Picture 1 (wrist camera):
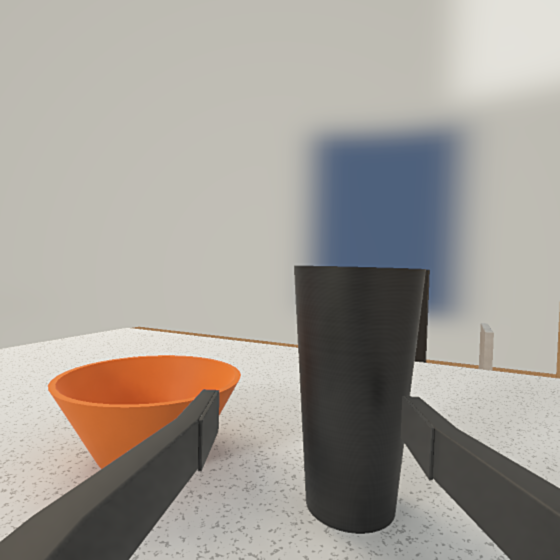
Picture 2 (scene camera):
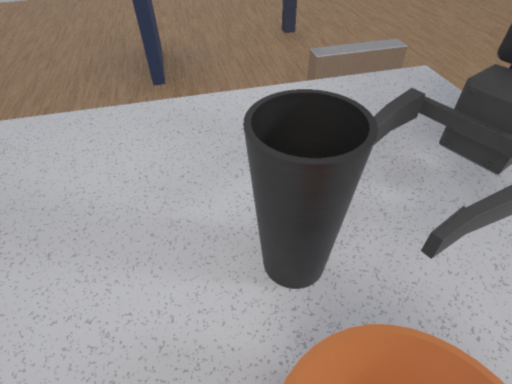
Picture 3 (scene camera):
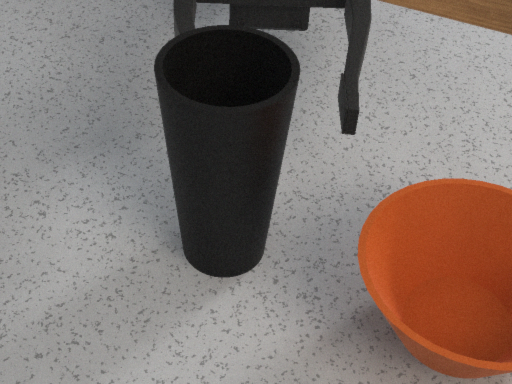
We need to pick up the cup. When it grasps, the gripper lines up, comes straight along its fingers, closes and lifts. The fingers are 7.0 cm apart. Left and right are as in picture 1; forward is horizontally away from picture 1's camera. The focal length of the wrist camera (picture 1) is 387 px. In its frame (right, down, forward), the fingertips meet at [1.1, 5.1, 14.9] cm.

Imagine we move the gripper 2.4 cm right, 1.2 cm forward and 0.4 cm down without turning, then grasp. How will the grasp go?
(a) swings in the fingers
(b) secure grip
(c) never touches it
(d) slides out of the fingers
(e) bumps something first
d

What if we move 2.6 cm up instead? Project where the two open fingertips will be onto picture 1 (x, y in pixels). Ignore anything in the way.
[220, 344] and [403, 349]

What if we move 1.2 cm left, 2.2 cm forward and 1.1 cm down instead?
[199, 415] and [357, 421]
